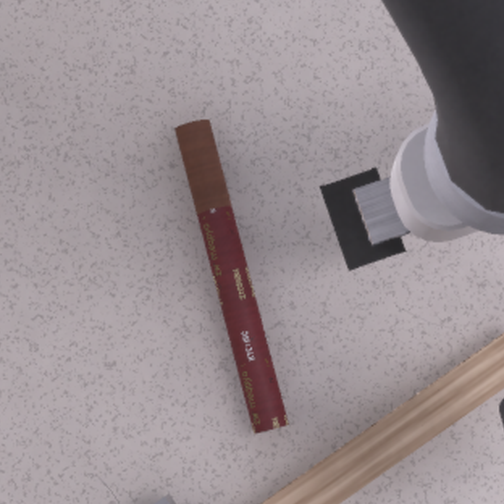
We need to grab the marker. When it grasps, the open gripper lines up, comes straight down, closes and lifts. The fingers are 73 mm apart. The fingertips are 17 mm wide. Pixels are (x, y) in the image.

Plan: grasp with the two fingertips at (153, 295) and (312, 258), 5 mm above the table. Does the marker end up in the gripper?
Yes.
